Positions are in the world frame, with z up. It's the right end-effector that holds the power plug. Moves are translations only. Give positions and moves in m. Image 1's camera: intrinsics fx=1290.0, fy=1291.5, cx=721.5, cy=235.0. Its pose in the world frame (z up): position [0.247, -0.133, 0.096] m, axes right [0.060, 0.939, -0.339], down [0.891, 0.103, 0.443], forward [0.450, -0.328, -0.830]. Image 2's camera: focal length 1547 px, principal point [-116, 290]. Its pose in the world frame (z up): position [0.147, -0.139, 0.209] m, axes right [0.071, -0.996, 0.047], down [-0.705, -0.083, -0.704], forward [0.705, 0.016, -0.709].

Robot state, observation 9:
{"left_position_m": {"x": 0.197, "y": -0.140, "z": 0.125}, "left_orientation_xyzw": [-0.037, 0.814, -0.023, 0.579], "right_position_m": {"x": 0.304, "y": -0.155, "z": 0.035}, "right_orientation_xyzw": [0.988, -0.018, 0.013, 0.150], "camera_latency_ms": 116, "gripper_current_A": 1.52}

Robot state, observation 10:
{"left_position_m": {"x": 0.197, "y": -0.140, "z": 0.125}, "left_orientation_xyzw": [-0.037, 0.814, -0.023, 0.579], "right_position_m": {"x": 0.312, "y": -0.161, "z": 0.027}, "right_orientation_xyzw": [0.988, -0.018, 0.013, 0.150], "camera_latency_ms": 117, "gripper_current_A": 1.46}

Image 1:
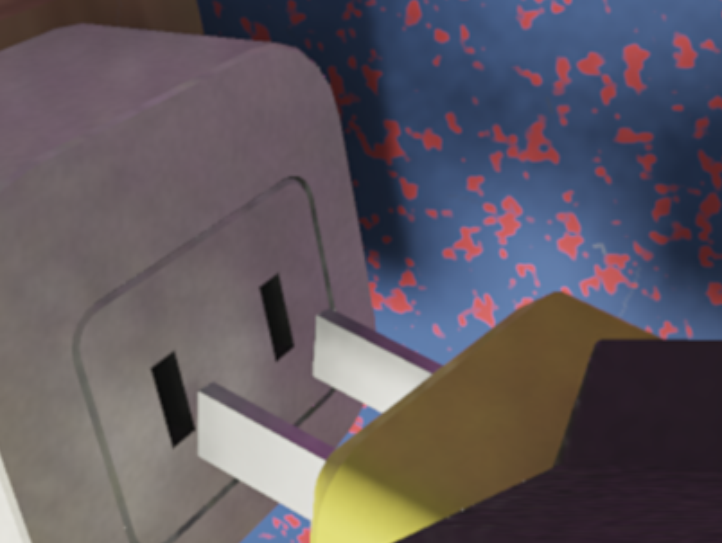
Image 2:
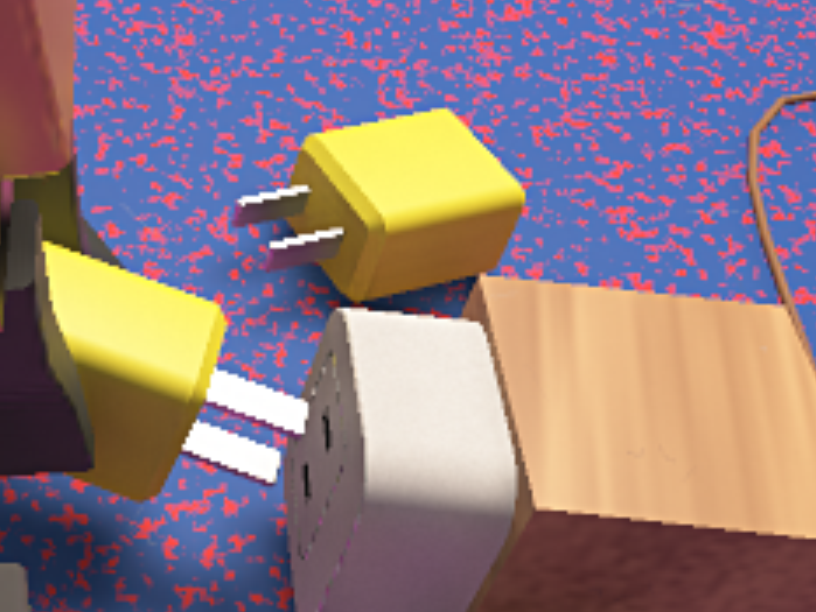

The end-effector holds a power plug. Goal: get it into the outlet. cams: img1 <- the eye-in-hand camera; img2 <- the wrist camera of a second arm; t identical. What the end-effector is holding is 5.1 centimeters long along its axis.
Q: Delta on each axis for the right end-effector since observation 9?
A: {"x": 0.008, "y": -0.006, "z": -0.008}

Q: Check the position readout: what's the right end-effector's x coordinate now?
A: 0.312 m
